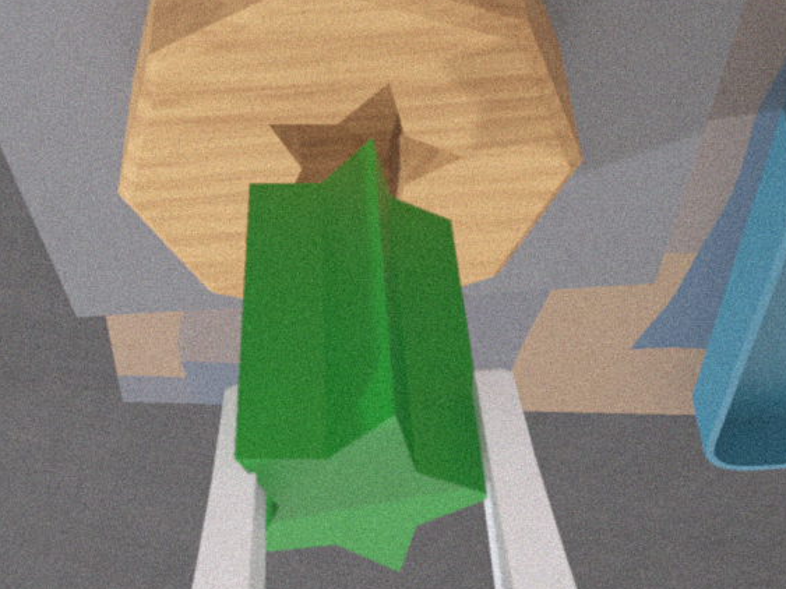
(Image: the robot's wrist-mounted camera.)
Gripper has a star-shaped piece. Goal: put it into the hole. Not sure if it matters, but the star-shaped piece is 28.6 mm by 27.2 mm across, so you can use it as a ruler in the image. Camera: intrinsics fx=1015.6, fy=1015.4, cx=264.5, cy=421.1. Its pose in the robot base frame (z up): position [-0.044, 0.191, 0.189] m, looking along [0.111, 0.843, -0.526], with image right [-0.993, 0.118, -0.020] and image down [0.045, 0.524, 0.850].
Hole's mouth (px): (358, 164)
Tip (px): (342, 227)
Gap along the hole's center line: 16.3 mm
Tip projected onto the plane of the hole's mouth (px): (340, 145)
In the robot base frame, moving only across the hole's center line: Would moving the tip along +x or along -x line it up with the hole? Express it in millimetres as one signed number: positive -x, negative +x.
2.5
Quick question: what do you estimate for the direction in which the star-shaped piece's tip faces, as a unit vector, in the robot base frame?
[0.02, 0.16, -0.99]
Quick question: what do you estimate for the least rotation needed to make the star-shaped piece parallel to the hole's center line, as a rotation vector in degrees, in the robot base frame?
[-9, 1, 0]
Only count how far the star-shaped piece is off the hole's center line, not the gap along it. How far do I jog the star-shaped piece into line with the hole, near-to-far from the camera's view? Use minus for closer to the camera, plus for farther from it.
+4.0 mm
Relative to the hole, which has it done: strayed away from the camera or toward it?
toward
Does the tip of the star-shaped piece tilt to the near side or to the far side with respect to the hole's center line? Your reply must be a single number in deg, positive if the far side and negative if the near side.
9
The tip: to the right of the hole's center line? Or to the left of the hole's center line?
Left
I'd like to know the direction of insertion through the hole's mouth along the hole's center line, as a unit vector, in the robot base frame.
[0.00, 0.00, -1.00]
